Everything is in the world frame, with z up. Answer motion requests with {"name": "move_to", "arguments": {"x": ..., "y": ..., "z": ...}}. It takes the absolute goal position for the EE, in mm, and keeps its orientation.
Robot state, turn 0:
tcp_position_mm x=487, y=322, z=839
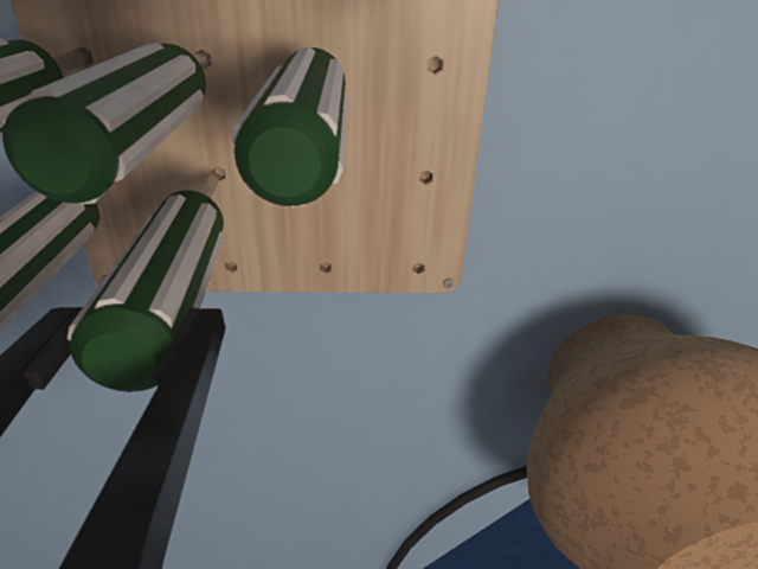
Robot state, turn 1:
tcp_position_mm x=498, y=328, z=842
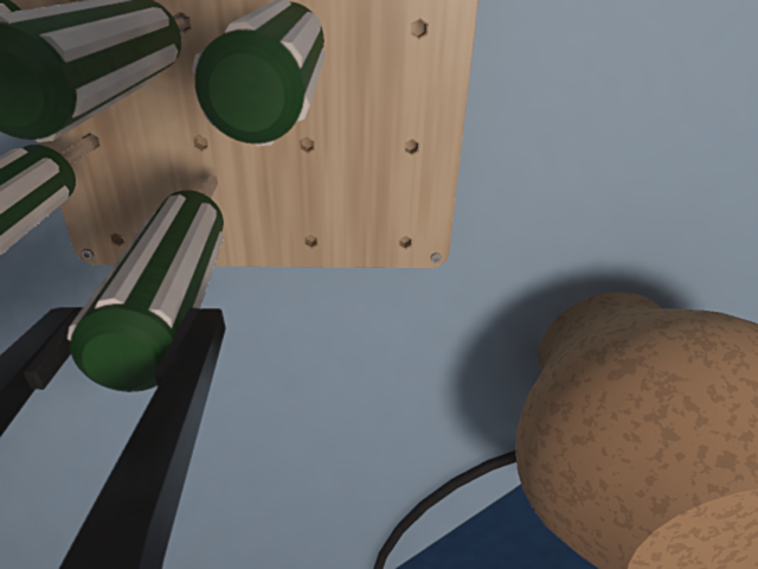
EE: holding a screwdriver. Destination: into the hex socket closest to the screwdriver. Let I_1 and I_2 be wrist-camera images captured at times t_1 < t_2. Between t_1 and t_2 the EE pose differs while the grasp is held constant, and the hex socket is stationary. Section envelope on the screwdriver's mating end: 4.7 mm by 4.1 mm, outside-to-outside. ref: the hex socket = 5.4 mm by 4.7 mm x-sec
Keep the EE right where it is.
{"name": "move_to", "arguments": {"x": 498, "y": 328, "z": 842}}

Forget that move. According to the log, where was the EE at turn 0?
x=487, y=322, z=839
